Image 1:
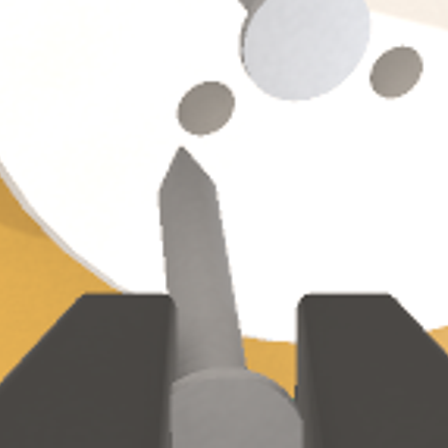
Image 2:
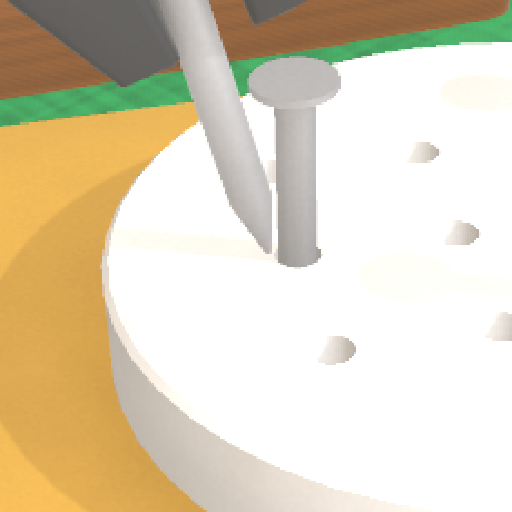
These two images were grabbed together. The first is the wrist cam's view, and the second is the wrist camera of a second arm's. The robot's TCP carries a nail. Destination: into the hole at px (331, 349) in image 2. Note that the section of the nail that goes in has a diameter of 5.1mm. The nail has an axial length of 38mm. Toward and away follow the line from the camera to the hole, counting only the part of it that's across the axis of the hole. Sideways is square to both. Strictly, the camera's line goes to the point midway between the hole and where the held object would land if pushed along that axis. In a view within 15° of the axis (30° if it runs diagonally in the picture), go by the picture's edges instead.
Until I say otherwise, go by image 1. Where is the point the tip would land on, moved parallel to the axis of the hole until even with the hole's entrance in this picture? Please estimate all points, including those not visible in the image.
[142, 82]
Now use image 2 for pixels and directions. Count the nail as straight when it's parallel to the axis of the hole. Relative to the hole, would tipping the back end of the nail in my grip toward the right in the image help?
Yes
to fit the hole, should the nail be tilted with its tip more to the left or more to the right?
left
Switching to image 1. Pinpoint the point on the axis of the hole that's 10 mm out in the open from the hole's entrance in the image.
[240, 162]
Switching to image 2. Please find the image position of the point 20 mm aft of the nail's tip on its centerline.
[219, 106]
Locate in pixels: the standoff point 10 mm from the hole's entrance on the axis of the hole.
[330, 281]
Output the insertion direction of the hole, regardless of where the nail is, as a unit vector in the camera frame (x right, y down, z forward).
[0.06, 0.73, 0.68]
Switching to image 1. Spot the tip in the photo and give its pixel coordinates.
[181, 149]
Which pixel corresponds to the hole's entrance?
[206, 108]
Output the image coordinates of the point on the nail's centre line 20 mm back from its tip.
[199, 282]
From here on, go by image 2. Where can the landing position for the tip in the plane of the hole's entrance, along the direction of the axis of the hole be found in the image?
[271, 336]
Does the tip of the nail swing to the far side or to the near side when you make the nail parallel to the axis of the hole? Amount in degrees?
1 degree to the far side
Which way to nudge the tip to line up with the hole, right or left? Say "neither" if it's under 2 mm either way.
Right
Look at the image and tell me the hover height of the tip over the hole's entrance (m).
0.012
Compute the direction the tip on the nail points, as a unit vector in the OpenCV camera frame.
[0.31, 0.72, 0.62]
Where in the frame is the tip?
[268, 252]
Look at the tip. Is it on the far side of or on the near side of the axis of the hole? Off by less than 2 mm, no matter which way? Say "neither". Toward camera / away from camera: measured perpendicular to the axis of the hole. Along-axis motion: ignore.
Far side
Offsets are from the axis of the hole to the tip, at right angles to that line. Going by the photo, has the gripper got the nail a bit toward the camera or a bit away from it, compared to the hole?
A bit away from the camera, 3 mm.
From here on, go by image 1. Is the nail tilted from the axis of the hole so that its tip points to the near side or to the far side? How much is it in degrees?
10 degrees to the far side
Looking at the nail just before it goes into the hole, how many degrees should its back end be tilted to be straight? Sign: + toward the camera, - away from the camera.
-10°
